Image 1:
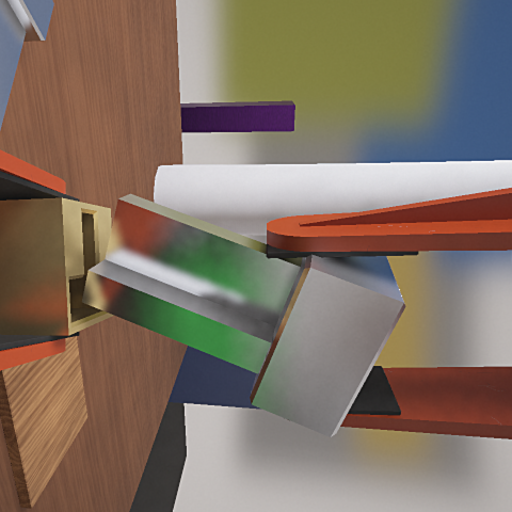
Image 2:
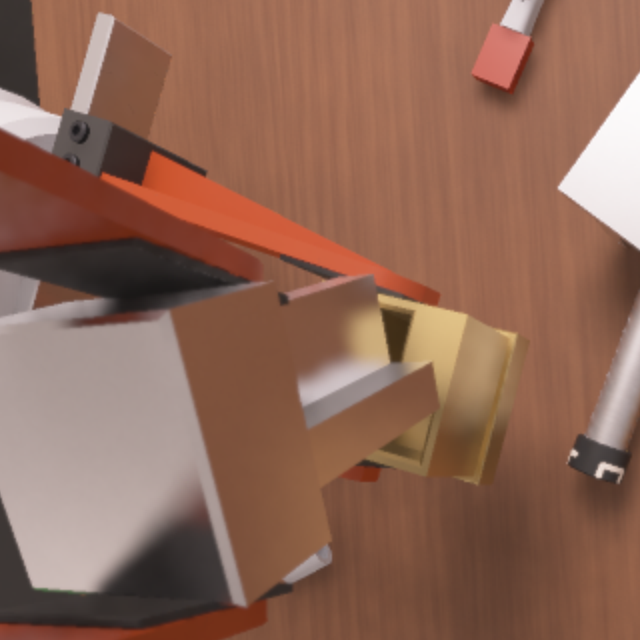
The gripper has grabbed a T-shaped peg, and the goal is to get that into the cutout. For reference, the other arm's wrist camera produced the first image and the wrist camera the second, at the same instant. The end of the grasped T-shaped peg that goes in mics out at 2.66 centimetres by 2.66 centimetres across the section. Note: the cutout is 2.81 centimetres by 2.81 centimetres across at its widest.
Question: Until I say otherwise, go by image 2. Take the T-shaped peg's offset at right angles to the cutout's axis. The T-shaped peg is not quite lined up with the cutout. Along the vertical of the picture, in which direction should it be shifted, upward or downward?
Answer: Downward

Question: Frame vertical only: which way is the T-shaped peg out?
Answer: Toward the top

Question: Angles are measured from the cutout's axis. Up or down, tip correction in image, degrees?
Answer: Down 21.8°

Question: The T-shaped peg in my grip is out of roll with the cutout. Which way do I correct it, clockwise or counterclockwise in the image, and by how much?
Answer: Clockwise, by 16.1°.

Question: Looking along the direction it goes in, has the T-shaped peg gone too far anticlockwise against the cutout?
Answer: Yes

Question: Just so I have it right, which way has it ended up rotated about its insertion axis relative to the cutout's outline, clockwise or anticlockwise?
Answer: Anticlockwise
